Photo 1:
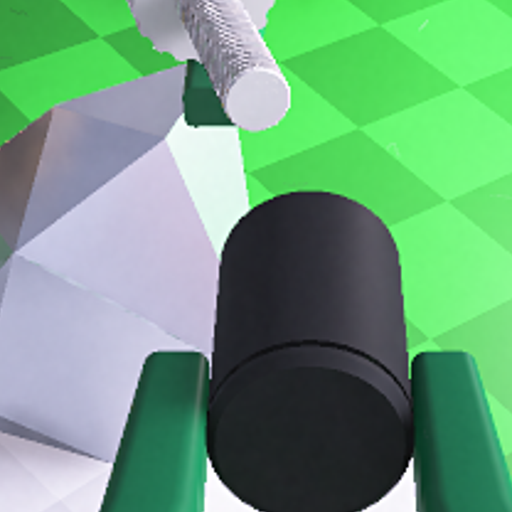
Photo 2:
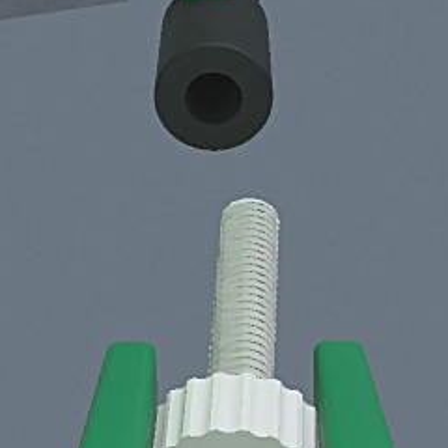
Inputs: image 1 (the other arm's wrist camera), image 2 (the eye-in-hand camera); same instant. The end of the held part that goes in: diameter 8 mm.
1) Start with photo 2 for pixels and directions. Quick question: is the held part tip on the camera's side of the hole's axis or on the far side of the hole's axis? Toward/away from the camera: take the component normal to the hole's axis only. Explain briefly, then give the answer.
Photo 2: leading end at [250, 218], hole at [213, 98]
Photo 1: leading end at [257, 101], hole at [310, 267]
Let g be the gap along the axis, d the offset away from photo 2's camera, and s the offset to the right in photo 2
s ≈ 5.1 mm
In photo 2 it looks 16.2 mm out along the axis: 0.42 g + 0.91 d - 0.03 s = 16.2
In photo 1 it looks 18.5 mm out along the axis: 0.54 g - 0.02 d + 0.84 s = 18.5
Solving: g = 26.5 mm, d = 5.7 mm
=> far side
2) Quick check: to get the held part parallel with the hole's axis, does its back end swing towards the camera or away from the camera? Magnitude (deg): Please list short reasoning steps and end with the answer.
Leading end at [250, 218]
30 mm back along its center line: [239, 393]
If it were straight, that would be at [254, 348]
The difference has a component of 49.2 px away from the camera
At about 7.1 px/mm, that's 49.2 / 7.1 = 6.9 mm
Its back end leans asin(6.9 / 30) = 13° that way, so its leading end points towards the camera
=> towards, 13 deg
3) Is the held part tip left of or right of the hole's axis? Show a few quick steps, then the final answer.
Leading end at [250, 218], hole at [213, 98]
Gap along the axis ≈ 26.5 mm
Pushed straight in, it lands at [247, 132]
Its miss has a component of 33.6 px right
Scale that way ≈ 6.56 px/mm
Offset = 33.6 / 6.56 = 5.1 mm
=> right
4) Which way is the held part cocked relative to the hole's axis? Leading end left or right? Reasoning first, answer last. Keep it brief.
Leading end at [250, 218]
30 mm back along its center line: [239, 393]
If it were straight, that would be at [254, 348]
The difference has a component of 14.4 px left
At about 8.57 px/mm, that's 14.4 / 8.57 = 1.7 mm
Its back end leans asin(1.7 / 30) = 3° that way, so its leading end points right
=> right
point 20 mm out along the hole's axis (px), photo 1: [310, 168]
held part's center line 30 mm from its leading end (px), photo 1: [210, 8]
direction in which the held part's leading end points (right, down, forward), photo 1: [0.23, 0.34, -0.91]
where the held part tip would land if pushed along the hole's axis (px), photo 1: [250, 224]
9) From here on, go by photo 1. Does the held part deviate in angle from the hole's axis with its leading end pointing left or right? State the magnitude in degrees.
right, 13 deg
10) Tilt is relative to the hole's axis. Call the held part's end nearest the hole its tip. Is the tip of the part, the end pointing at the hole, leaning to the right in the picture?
Yes
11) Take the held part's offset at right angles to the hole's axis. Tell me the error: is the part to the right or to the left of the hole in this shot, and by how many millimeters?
To the left, 6.0 millimeters
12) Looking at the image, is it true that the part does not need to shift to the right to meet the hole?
No
